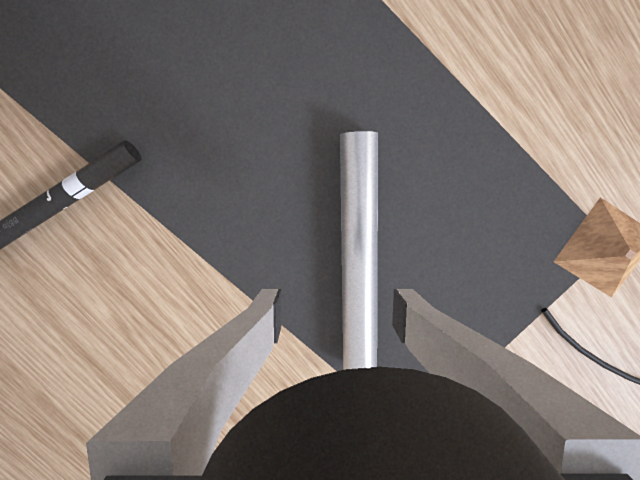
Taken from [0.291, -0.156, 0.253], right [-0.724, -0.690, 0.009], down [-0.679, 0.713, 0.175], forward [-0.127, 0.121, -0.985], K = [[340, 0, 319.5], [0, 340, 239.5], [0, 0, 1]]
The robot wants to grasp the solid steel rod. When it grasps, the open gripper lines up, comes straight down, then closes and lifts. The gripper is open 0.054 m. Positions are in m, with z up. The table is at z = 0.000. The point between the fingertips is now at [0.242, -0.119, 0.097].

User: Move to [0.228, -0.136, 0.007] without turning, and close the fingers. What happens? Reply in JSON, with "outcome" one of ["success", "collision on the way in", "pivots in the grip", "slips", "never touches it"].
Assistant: {"outcome": "success"}
